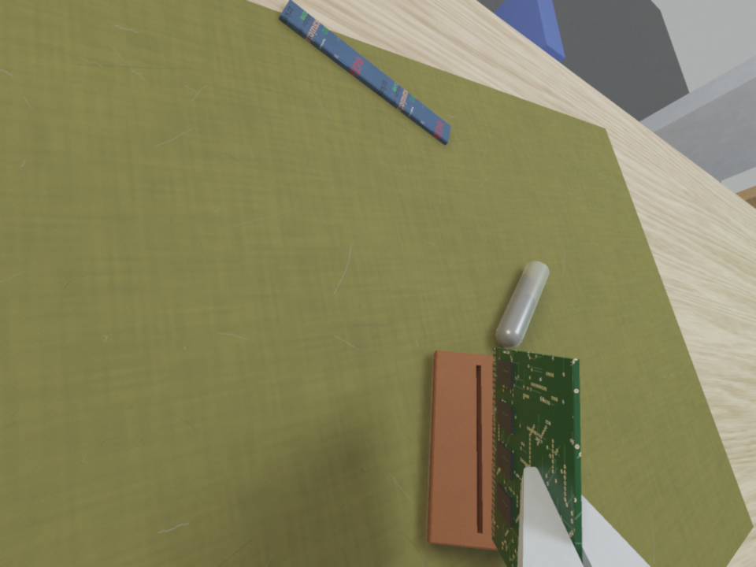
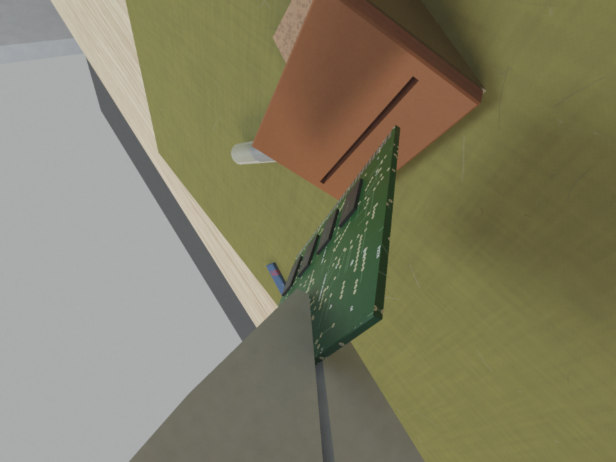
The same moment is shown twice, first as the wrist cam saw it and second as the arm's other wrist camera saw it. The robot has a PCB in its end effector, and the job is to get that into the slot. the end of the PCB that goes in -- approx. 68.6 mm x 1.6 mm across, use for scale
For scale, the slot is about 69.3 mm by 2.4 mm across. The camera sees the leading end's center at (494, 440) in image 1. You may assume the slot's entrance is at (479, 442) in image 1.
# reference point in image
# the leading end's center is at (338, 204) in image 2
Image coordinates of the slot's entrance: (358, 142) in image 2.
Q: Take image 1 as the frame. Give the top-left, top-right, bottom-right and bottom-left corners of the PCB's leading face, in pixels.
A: (492, 350), (496, 350), (495, 534), (491, 533)
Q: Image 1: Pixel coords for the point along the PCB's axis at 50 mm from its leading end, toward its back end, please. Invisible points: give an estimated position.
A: (550, 494)
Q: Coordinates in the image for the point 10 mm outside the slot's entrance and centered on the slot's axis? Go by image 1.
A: (485, 441)
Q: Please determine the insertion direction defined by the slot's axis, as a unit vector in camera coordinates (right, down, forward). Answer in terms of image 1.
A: [-0.03, 0.40, 0.92]
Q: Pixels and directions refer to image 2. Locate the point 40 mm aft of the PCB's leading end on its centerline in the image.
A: (312, 293)
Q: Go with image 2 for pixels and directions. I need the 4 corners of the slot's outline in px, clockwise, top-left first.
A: (411, 77), (417, 82), (324, 183), (320, 181)
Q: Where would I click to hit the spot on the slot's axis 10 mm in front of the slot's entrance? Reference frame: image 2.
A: (350, 159)
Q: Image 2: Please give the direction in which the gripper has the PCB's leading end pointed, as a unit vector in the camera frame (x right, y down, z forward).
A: [0.24, -0.66, 0.71]
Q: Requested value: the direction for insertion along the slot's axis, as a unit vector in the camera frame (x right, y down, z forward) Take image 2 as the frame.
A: [0.37, -0.79, 0.48]
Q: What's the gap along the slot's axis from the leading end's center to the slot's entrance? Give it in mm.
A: 31 mm
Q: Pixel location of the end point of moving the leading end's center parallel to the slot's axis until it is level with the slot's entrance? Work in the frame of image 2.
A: (363, 145)
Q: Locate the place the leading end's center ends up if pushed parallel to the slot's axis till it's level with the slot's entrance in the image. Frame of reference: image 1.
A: (473, 443)
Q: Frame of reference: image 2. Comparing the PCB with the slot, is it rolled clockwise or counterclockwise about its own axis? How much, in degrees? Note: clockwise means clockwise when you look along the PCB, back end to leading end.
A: Counterclockwise, 3 degrees
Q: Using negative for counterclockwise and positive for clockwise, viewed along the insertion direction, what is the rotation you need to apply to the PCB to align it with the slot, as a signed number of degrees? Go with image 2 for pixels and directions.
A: +3°
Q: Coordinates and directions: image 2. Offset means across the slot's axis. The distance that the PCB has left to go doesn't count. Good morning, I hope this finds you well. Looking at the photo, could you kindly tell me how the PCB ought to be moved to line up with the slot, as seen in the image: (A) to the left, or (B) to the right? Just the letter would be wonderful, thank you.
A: A
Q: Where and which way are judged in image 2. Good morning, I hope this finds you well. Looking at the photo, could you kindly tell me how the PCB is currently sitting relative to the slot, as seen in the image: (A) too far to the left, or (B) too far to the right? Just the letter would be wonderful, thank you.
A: B
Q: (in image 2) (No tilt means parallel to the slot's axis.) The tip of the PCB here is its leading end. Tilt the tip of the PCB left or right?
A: Right
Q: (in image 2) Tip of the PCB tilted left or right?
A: Left
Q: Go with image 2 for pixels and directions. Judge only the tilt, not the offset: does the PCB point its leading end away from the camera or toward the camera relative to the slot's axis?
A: Away
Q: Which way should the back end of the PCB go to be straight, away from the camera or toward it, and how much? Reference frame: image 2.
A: Away from the camera, 17 degrees.
